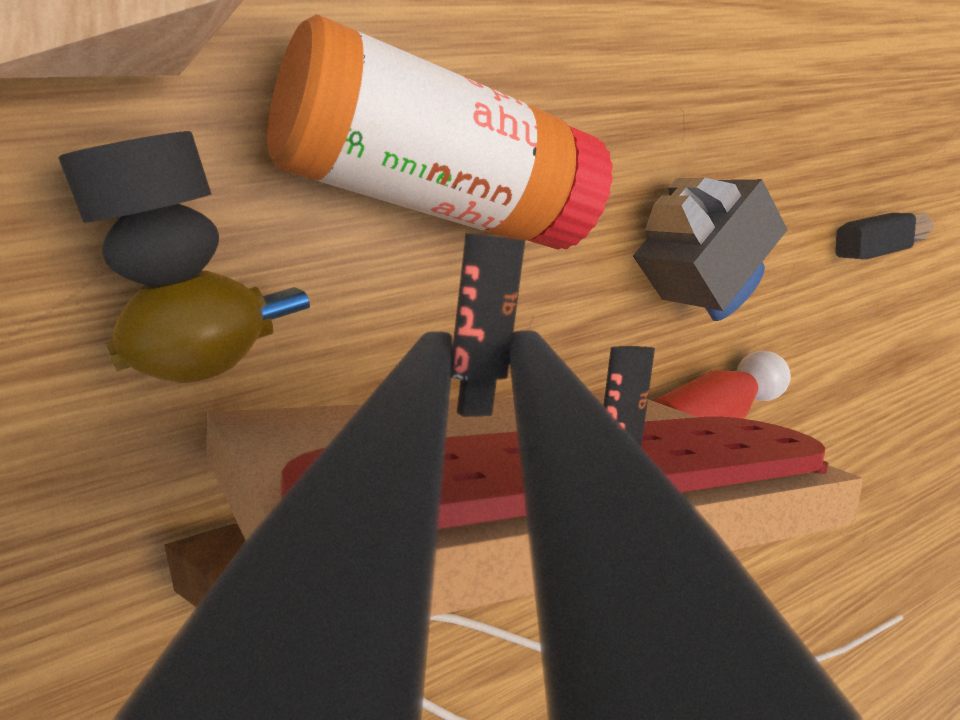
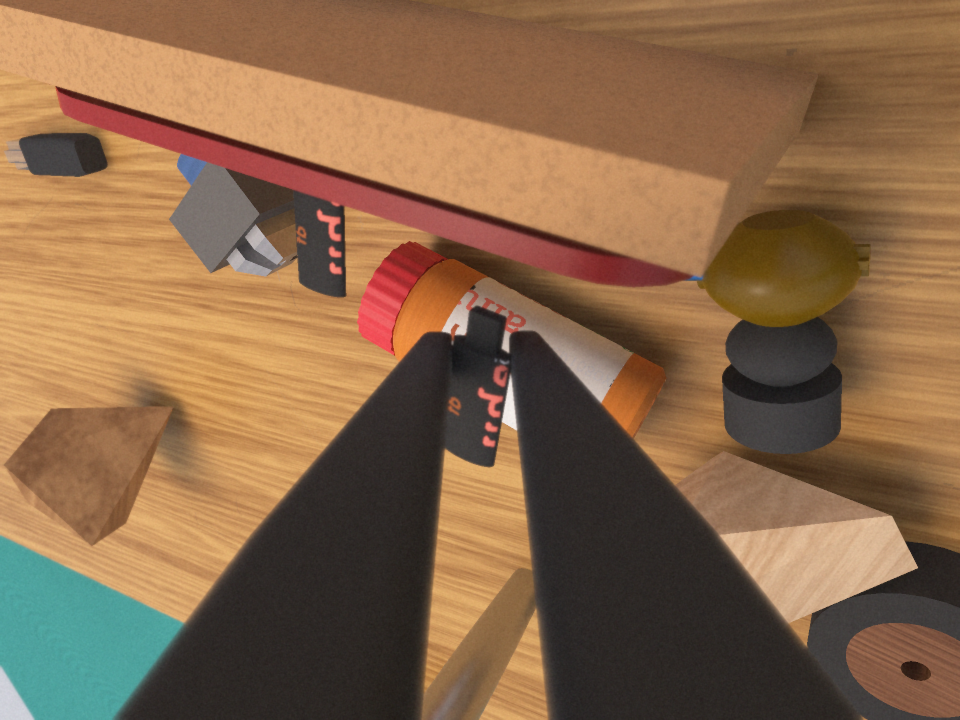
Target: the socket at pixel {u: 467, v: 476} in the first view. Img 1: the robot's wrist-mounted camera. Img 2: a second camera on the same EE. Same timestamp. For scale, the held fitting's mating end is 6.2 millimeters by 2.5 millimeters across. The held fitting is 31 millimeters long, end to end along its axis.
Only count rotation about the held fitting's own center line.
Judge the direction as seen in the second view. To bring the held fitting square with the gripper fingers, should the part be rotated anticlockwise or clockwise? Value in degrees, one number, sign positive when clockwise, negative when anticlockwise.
-29.8

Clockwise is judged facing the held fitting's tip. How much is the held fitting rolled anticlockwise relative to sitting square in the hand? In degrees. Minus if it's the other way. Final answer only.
-29.8
